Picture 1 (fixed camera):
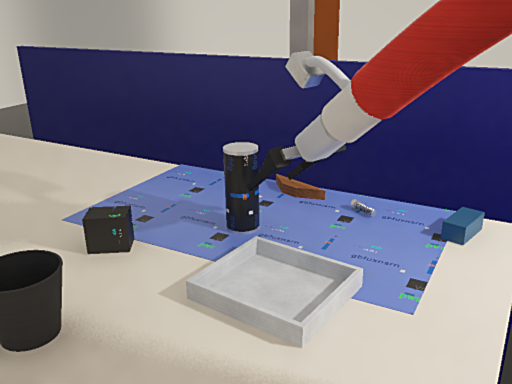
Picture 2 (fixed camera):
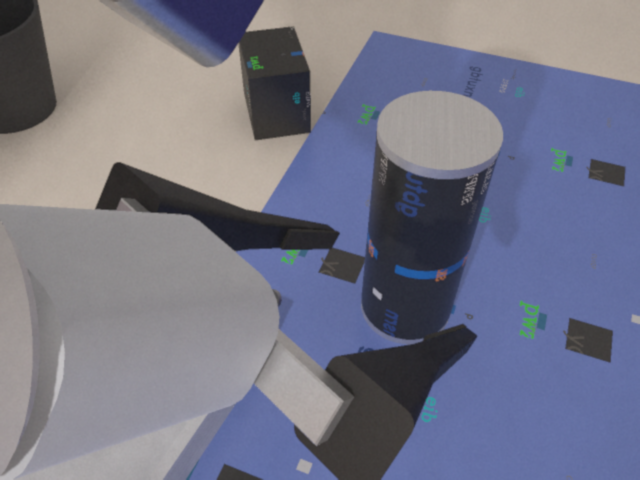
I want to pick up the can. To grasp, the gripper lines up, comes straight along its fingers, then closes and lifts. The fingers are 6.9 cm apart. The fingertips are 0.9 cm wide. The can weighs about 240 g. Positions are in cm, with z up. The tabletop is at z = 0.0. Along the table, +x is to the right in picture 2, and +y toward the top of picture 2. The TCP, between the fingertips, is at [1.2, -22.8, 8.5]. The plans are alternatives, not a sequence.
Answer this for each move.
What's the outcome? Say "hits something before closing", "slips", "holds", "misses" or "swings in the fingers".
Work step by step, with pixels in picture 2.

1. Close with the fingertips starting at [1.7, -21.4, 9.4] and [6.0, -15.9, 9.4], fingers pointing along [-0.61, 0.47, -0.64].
Open fingertips: [403, 246] and [478, 163]
Their height above the table: 9.4 cm
Way in: clear.
The fingers overlap it by 2.7 cm from their tips.
Width at the pads: 5.0 cm
Once gripped, the pads press on it about 15° from head-on.
Weight: about 240 g
Center of mass: [419, 231]
The pads can hold that.
Answer: holds

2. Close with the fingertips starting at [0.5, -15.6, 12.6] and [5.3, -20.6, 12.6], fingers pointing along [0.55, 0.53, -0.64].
Open fingertips: [372, 106] and [496, 180]
Their height above the table: 12.6 cm
Way in: clear.
The fingers overlap it by 1.7 cm from their tips.
Width at the pads: 5.1 cm
Once gripped, the pads press on it head-on.
Weight: about 240 g
Center of mass: [419, 231]
The pads can hold that.
Answer: holds

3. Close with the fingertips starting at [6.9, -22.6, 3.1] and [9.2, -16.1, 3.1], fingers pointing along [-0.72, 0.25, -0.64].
Open fingertips: [494, 344] and [511, 245]
Their height above the table: 3.1 cm
Way in: clear.
Between the pads: nothing. They close 2.8 cm short of it.
Answer: misses

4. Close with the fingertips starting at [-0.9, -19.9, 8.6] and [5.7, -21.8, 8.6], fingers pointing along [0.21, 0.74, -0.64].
Open fingertips: [343, 233] and [492, 265]
Their height above the table: 8.6 cm
Way in: clear.
The fingers overlap it by 0.1 cm from their tips.
They meet a corner or a slope.
That's too steep for friction to hold.
Answer: slips

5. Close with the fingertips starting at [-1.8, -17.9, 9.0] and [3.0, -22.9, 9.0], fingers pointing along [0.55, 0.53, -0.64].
Open fingertips: [323, 197] and [435, 279]
Their height above the table: 9.0 cm
Way in: clear.
Between the pads: nothing. They close 0.6 cm short of it.
Answer: misses

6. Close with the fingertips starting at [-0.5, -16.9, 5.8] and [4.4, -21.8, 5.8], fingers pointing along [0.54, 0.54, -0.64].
Open fingertips: [347, 226] and [450, 301]
Their height above the table: 5.8 cm
Way in: clear.
The fingers overlap it by 1.6 cm from their tips.
They meet a corner or a slope.
That's too steep for friction to hold.
Answer: slips
